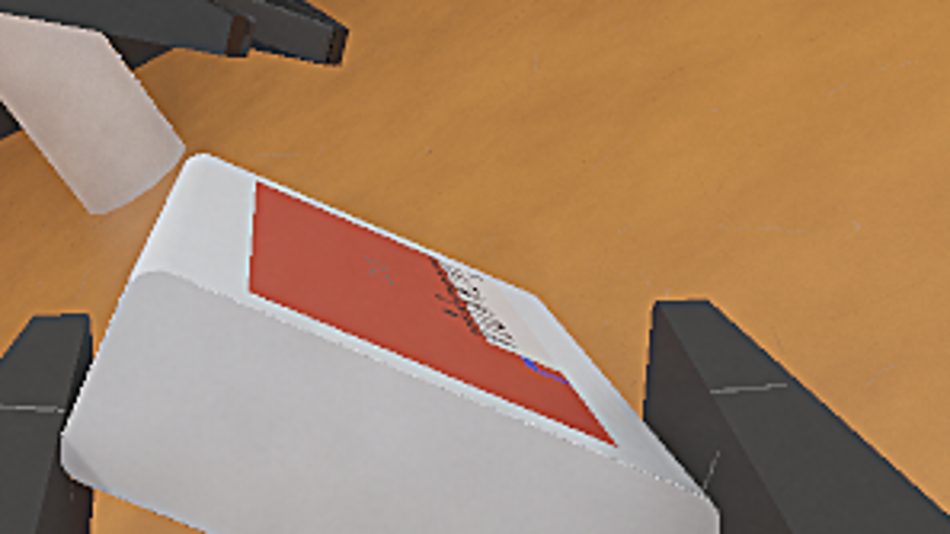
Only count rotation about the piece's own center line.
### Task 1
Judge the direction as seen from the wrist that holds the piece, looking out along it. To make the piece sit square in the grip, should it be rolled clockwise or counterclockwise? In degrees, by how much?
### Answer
counterclockwise, 25°
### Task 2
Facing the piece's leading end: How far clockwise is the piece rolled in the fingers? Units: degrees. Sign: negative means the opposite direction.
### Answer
-25
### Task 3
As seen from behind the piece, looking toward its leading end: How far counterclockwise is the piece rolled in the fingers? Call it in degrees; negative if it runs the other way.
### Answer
-25
